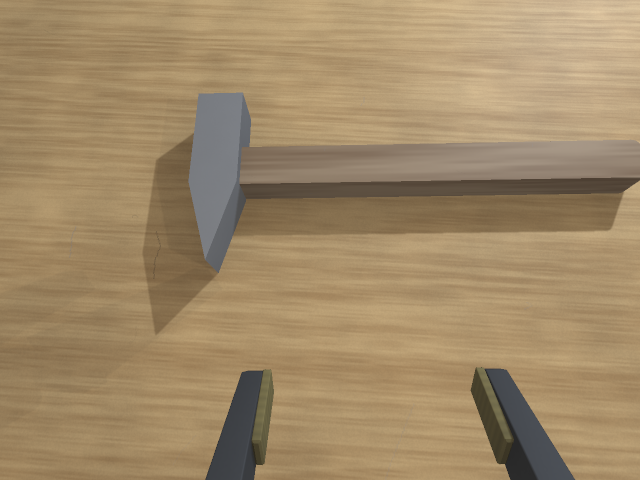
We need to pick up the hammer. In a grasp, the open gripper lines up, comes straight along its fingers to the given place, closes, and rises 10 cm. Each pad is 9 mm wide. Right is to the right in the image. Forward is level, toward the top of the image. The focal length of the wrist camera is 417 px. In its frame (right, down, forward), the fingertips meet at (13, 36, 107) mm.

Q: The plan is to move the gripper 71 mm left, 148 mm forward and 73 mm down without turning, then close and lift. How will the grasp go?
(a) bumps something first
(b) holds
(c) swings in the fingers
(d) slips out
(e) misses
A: b
